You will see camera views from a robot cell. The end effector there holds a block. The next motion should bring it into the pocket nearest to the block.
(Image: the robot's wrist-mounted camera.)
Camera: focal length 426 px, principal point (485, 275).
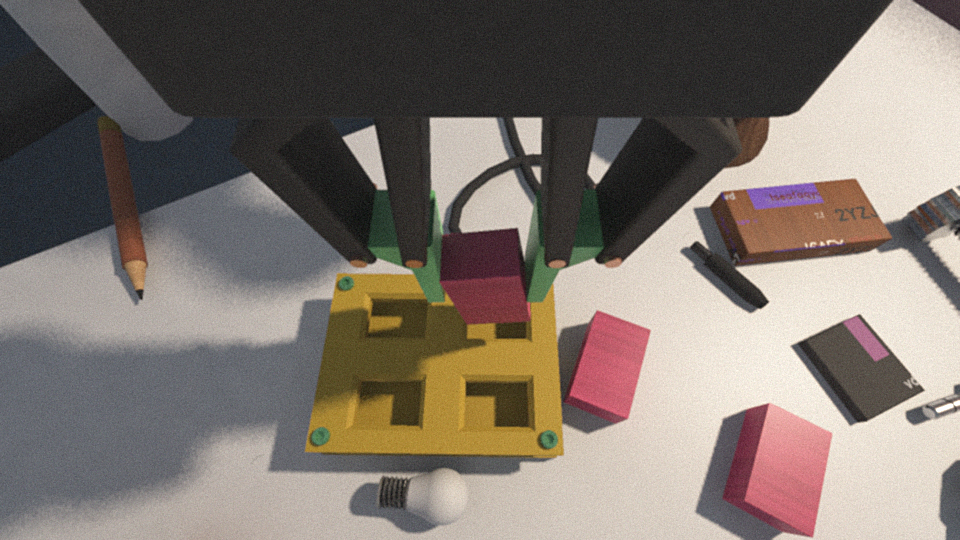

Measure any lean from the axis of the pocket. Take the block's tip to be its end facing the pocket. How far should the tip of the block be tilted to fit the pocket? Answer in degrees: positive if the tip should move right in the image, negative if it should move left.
-10°
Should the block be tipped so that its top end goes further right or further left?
right
